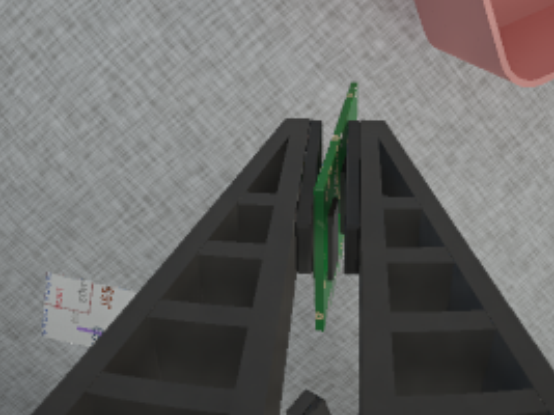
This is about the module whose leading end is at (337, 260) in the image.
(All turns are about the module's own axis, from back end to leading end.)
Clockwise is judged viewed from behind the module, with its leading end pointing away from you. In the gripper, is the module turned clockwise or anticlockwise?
Clockwise
